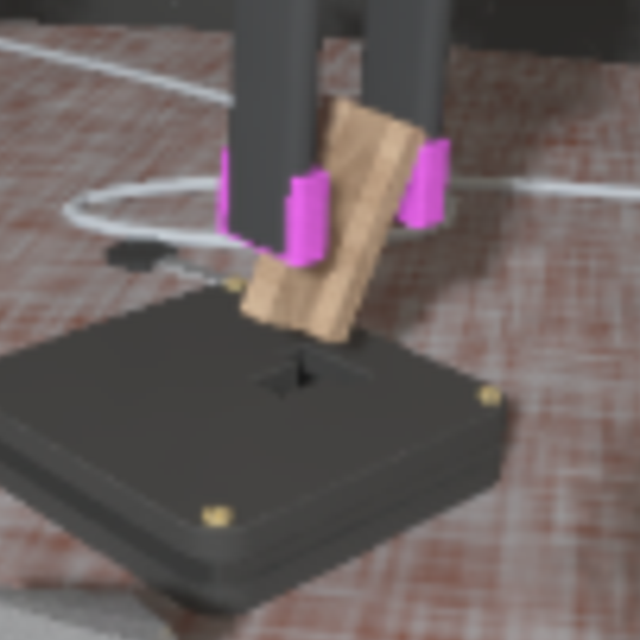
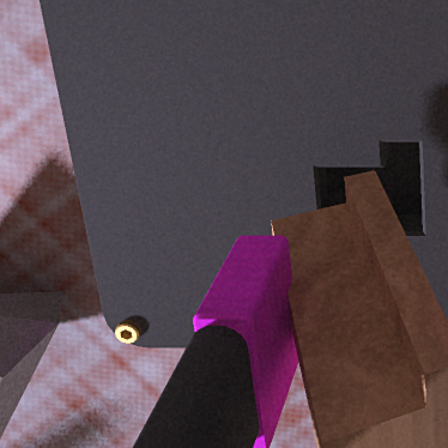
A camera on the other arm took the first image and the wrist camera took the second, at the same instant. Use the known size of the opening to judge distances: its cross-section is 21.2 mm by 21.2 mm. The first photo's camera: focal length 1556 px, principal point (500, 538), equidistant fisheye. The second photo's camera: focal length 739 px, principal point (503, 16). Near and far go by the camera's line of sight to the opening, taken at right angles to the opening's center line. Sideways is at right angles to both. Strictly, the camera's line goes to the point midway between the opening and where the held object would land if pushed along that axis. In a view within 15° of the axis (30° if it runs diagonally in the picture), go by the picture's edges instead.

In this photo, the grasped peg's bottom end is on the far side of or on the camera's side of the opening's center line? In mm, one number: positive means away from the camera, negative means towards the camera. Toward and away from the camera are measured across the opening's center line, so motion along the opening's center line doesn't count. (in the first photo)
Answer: -3.7

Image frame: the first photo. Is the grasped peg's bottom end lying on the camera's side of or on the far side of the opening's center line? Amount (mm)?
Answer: 3.7 mm to the camera's side

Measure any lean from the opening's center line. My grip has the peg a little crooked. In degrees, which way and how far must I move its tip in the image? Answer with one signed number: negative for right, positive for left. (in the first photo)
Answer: -19°

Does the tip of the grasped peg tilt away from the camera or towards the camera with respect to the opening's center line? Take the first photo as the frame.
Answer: Towards

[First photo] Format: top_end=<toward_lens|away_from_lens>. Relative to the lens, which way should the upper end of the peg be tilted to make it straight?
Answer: top_end=toward_lens

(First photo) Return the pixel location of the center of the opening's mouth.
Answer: (302, 372)

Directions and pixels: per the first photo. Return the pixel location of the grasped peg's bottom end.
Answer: (283, 321)

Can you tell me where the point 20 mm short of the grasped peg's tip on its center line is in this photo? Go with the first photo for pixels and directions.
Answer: (316, 235)

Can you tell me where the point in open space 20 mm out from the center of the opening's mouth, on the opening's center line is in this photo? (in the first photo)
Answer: (304, 288)

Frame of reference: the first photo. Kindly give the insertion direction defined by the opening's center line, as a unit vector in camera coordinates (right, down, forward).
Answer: [-0.08, 0.85, 0.51]

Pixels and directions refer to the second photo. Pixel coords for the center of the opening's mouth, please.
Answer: (369, 189)

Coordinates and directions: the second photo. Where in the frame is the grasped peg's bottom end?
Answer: (326, 225)

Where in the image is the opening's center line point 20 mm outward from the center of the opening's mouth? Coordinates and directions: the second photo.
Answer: (350, 247)

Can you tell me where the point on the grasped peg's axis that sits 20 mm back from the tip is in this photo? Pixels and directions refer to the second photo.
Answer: (350, 295)

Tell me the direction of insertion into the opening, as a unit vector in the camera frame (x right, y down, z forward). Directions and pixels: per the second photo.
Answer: [0.00, -0.31, 0.95]

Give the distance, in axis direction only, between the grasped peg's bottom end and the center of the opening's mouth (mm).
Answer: 13.7

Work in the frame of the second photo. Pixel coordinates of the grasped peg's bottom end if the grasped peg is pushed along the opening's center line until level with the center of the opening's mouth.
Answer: (341, 187)

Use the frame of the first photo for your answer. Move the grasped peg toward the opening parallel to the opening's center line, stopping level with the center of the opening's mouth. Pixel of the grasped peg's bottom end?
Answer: (281, 379)
